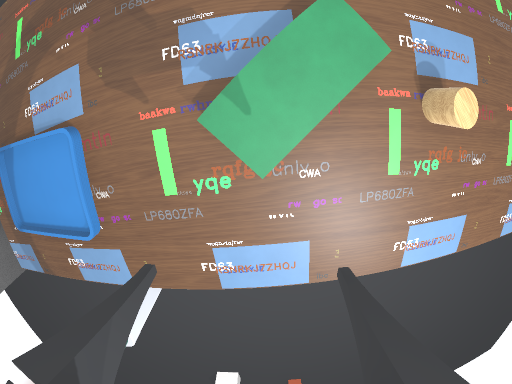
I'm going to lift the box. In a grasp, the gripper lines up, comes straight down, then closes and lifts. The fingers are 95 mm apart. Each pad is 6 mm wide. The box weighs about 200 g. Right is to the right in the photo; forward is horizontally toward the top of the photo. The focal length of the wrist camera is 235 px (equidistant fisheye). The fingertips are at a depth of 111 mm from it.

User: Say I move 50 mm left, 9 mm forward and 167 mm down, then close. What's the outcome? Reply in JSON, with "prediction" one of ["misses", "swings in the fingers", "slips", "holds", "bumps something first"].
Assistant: {"prediction": "bumps something first"}
